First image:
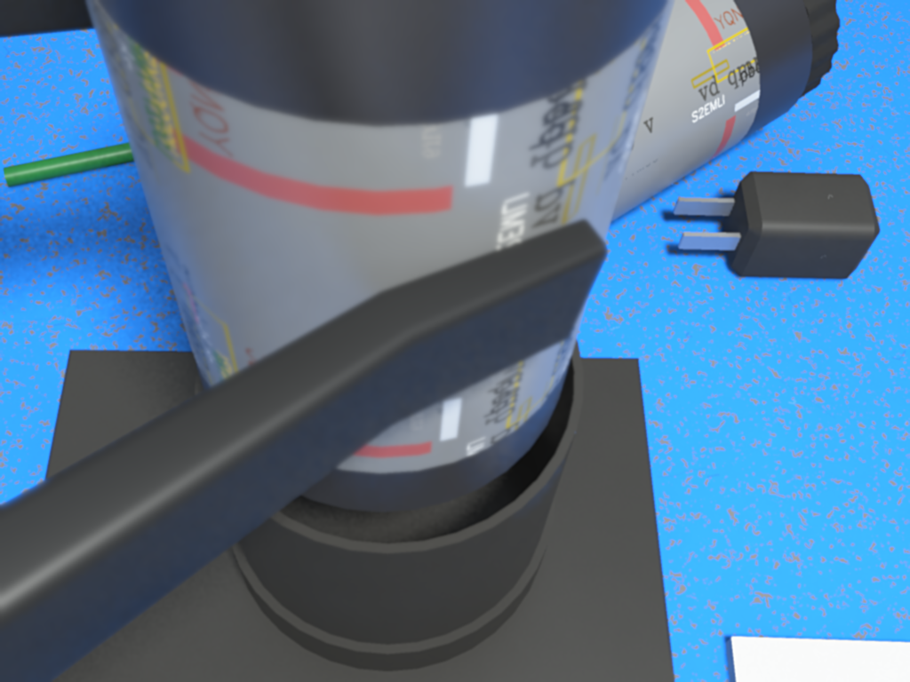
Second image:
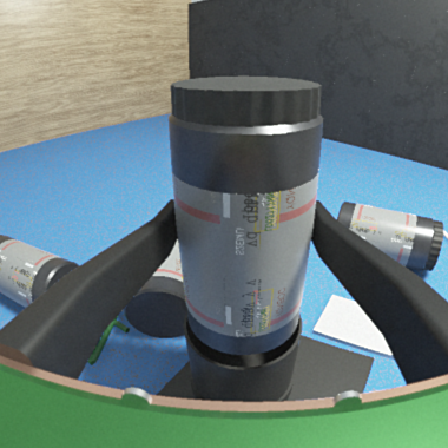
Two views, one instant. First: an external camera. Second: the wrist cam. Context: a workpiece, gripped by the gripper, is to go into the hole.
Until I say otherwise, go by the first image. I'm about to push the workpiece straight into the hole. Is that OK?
Yes. It's lined up and straight, so guide it straight in.
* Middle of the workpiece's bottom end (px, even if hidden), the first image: (384, 347)
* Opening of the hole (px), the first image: (391, 368)
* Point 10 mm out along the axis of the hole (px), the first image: (391, 341)
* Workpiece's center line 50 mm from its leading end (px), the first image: (384, 168)
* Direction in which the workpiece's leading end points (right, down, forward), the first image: [-0.05, 0.51, 0.86]
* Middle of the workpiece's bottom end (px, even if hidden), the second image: (243, 313)
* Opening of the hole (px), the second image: (243, 321)
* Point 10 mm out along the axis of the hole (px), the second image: (243, 310)
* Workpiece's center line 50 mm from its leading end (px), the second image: (244, 246)
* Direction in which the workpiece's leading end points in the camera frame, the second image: [0.00, 0.94, 0.35]
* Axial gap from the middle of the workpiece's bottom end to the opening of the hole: 9 mm
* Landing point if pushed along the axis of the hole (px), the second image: (243, 323)
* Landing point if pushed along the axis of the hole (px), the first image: (384, 371)

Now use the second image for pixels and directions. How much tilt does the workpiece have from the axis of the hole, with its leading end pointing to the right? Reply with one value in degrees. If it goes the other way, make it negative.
0
